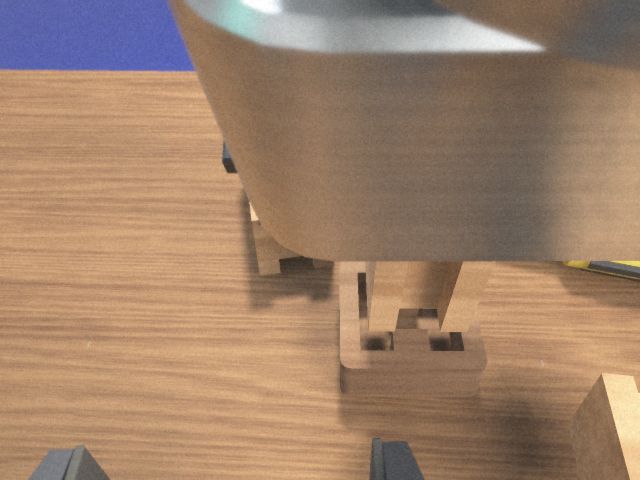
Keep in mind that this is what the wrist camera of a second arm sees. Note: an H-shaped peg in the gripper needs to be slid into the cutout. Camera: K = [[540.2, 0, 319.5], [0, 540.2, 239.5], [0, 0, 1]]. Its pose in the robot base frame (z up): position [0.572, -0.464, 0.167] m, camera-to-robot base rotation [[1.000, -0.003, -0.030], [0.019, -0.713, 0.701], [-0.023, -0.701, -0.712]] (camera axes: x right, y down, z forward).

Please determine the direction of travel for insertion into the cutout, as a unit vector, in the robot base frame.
[0.00, 0.00, -1.00]

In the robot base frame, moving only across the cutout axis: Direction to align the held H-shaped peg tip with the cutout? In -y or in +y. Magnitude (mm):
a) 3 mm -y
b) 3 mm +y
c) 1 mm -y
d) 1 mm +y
c

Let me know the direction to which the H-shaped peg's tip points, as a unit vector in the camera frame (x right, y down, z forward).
[0.02, 0.62, 0.79]

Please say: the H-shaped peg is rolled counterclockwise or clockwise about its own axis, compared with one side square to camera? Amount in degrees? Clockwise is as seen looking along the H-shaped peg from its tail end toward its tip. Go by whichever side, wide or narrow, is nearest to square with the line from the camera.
counterclockwise, 15°

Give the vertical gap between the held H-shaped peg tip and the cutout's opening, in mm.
9 mm

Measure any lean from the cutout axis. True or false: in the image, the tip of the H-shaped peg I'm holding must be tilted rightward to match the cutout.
True

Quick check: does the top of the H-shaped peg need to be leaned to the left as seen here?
Yes.

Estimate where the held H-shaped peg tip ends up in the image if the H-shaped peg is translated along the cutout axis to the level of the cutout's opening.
(410, 306)

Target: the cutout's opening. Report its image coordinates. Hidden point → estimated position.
(407, 309)

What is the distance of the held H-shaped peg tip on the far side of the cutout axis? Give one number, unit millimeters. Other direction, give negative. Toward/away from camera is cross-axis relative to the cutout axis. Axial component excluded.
1

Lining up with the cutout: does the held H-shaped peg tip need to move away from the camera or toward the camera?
toward

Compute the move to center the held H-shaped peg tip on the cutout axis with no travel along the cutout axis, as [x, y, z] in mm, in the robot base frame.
[-1.1, -1.0, 0.0]

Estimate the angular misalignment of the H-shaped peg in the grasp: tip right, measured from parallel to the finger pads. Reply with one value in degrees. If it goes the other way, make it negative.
-1

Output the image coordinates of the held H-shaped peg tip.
(413, 290)

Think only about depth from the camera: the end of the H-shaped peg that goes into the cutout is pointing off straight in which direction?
Away from the camera

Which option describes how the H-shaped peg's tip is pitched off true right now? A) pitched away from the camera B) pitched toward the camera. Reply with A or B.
A

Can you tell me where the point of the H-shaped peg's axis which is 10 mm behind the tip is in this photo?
(416, 273)

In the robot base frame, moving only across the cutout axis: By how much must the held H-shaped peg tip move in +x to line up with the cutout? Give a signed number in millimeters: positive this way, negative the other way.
-1
